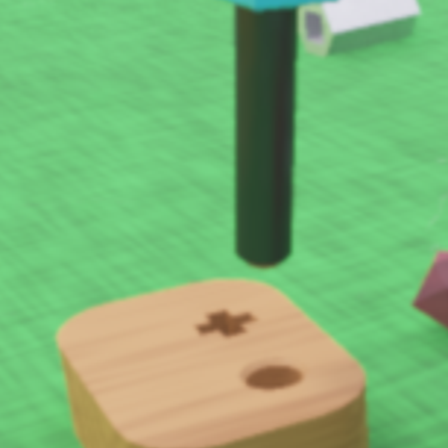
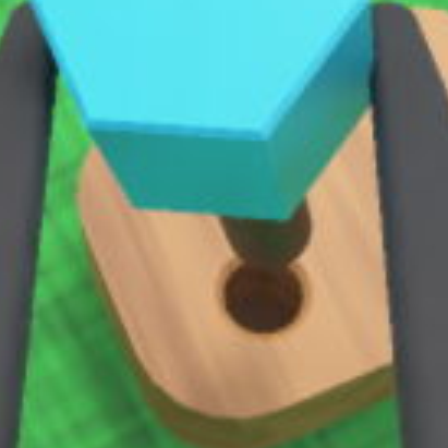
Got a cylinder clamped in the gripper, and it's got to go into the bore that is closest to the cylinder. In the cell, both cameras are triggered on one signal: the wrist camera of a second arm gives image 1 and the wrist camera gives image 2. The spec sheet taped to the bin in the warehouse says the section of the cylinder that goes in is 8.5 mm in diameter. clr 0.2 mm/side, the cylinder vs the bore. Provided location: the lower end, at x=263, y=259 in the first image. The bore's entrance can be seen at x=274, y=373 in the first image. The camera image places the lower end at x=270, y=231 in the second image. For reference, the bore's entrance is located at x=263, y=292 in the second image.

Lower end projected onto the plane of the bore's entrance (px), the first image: x=274, y=373

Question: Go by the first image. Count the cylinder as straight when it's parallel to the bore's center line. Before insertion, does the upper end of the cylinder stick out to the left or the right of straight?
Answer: right

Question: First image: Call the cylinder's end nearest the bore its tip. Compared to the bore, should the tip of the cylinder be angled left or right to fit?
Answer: Right.
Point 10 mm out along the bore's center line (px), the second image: x=266, y=261
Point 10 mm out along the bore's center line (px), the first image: x=268, y=314
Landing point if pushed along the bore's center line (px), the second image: x=264, y=293
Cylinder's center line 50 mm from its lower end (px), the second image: x=210, y=45
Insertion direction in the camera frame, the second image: [0.00, 0.42, 0.91]
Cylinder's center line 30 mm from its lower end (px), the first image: x=265, y=62

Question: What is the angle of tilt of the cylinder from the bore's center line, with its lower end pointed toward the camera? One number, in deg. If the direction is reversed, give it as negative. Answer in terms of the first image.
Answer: -7.2

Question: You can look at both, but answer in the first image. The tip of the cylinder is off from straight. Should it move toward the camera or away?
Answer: toward
